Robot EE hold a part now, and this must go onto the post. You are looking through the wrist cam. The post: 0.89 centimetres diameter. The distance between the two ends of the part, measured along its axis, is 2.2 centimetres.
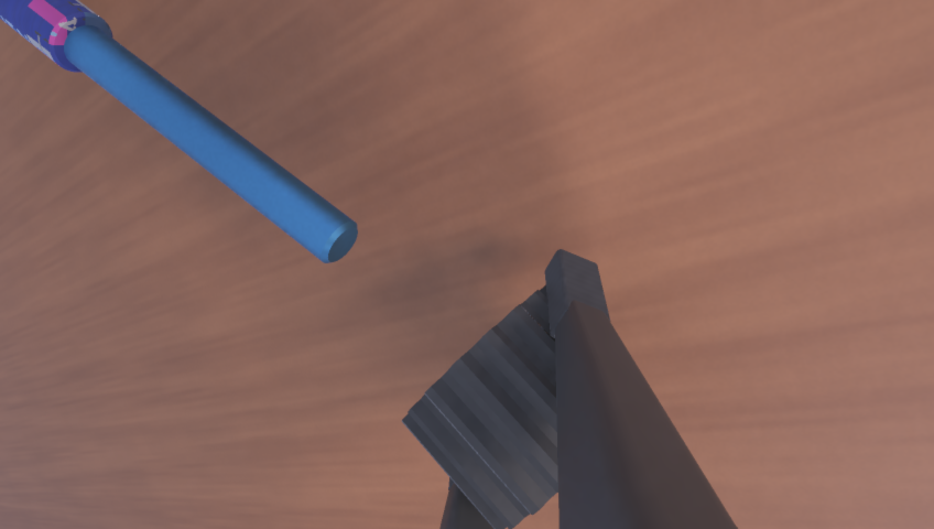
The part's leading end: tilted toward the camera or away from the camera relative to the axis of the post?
toward
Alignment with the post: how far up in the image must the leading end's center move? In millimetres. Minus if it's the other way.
1
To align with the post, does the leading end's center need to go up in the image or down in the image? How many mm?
up, 1 mm
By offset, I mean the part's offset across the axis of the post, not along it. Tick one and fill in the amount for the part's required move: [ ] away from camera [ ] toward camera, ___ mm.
Toward camera, 5 mm
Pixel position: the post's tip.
x=343, y=245
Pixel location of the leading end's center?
x=476, y=353
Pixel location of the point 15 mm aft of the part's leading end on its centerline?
x=538, y=420
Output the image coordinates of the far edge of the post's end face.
x=349, y=250
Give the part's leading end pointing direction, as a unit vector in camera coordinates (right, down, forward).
[-0.68, -0.71, 0.19]
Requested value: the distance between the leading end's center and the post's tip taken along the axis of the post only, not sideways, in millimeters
29 mm
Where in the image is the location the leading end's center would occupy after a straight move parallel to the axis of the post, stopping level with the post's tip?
x=349, y=254
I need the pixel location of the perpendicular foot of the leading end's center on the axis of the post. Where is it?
x=475, y=347
